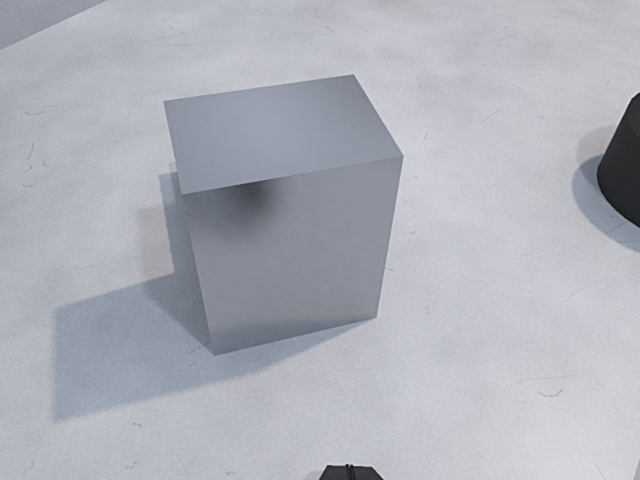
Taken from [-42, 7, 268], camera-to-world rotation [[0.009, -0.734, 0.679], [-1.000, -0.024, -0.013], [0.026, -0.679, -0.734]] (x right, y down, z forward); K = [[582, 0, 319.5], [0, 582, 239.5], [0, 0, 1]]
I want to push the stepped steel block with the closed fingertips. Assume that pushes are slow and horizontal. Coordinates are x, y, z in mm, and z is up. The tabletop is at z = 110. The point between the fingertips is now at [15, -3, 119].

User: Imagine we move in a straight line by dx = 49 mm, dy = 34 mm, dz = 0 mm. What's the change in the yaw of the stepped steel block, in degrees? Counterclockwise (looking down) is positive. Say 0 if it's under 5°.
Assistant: -11
